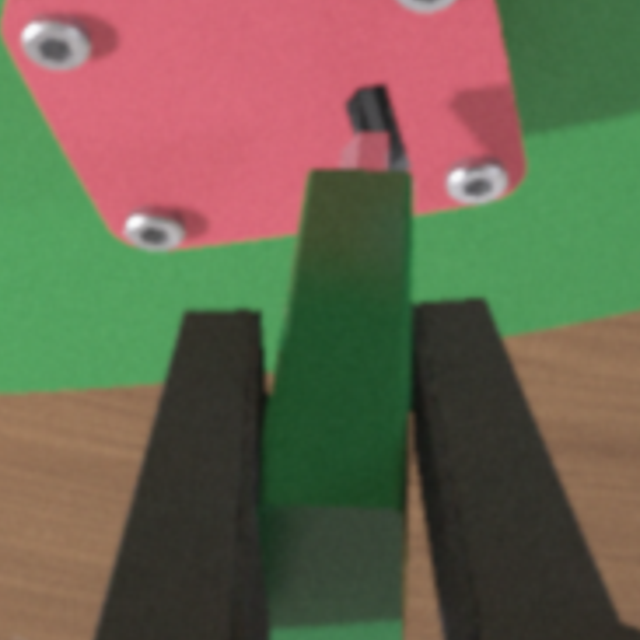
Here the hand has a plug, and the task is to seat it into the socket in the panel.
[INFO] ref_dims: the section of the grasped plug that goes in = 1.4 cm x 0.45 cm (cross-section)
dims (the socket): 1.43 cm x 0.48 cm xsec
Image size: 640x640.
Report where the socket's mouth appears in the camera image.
(376, 131)

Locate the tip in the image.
(365, 191)

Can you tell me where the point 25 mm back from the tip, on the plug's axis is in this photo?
(352, 353)

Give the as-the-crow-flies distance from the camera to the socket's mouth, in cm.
13.6 cm

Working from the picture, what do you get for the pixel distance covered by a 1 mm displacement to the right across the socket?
9.9

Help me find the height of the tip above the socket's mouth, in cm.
0.78

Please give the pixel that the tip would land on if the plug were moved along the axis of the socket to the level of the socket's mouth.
(361, 132)

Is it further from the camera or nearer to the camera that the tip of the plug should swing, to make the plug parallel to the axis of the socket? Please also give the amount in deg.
20° nearer

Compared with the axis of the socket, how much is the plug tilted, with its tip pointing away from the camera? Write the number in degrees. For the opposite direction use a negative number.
20

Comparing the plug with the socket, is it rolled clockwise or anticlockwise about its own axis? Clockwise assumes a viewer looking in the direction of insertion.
clockwise

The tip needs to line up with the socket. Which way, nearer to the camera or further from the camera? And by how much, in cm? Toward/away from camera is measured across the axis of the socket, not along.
0.00 cm

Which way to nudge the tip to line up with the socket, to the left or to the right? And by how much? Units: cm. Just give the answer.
0.16 cm right

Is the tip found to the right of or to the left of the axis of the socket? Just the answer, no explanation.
left
